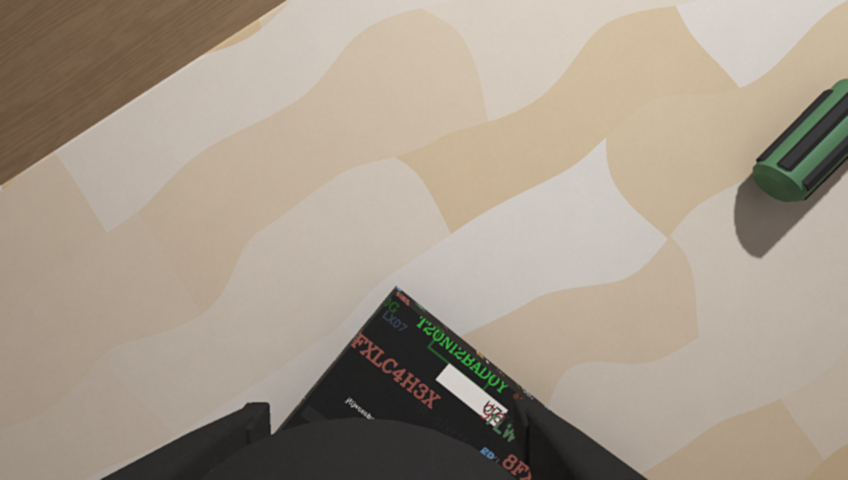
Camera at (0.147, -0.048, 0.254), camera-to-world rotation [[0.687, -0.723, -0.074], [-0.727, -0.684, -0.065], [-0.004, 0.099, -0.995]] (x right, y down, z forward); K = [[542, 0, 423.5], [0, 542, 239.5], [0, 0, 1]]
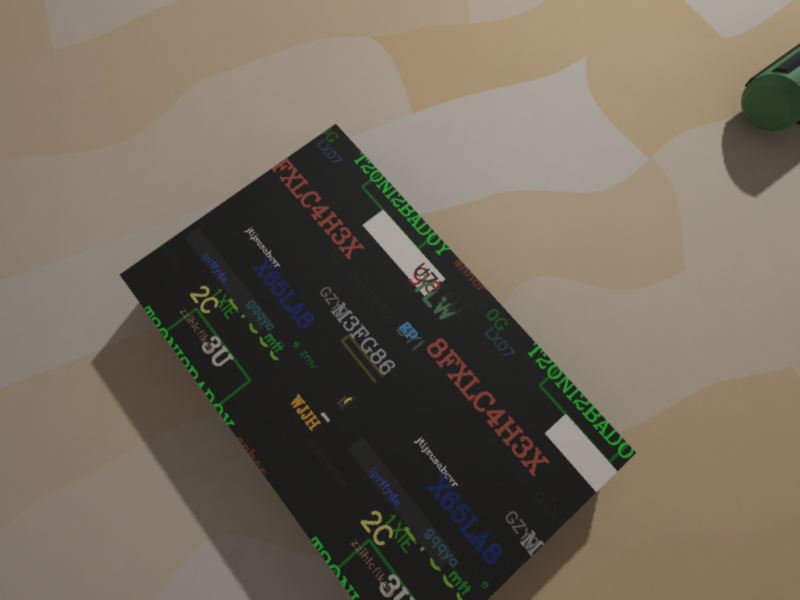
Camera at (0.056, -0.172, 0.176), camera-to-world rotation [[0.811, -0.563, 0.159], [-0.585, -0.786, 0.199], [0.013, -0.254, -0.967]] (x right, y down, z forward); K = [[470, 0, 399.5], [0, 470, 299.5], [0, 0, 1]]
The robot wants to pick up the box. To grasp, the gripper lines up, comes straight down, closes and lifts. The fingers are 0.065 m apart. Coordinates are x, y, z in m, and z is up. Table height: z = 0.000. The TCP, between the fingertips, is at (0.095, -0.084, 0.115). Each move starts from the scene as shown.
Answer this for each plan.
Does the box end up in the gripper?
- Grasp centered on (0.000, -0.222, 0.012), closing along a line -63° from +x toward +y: No.
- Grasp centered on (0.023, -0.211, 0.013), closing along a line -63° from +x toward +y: No.
